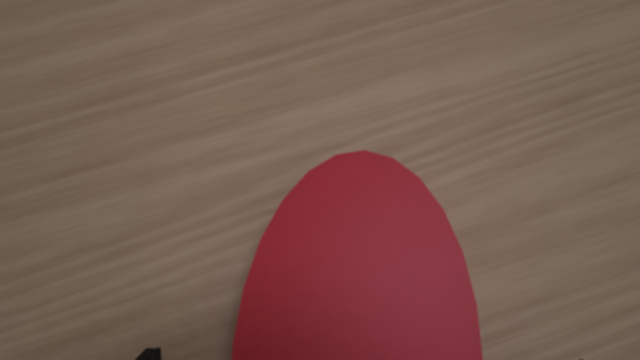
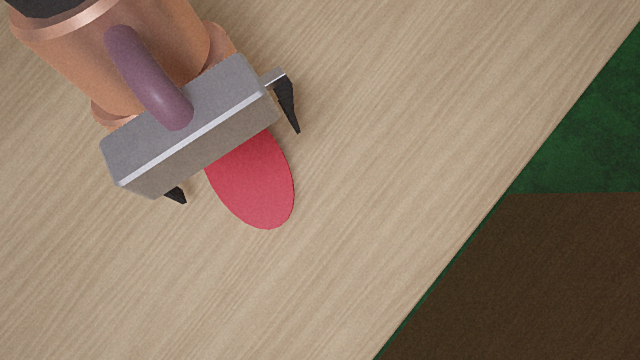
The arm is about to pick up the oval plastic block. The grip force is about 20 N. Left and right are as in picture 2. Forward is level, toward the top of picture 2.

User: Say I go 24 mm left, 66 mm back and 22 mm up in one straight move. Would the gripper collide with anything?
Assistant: No.
